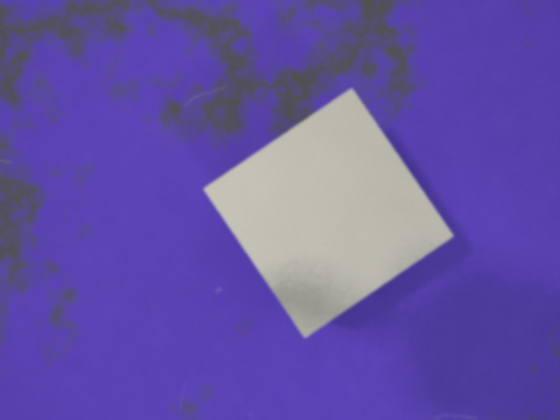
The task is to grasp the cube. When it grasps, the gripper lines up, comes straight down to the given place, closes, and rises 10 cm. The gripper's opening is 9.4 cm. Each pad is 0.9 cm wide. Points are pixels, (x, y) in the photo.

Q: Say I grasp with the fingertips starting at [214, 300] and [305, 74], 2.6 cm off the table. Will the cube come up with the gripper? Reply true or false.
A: false
